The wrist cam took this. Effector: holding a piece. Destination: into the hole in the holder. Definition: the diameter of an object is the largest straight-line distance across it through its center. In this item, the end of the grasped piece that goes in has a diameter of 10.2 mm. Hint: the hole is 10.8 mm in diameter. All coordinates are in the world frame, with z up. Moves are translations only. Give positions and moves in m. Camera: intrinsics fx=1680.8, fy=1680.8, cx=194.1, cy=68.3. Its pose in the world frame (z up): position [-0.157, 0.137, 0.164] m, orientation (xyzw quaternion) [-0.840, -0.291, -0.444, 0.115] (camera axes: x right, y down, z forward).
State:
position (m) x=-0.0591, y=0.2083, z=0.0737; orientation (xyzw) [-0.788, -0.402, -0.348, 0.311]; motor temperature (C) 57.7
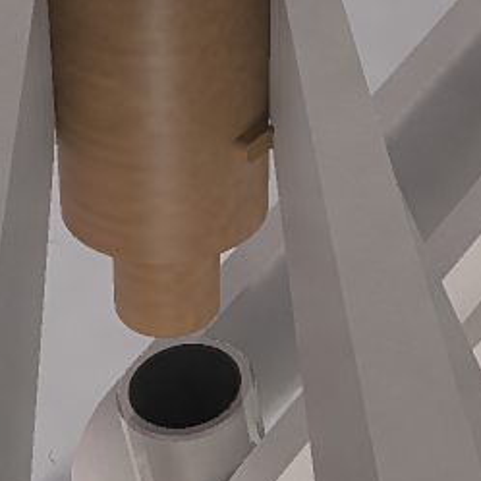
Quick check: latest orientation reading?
[-0.788, -0.402, -0.348, 0.311]
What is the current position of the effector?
x=-0.0591, y=0.2083, z=0.0737
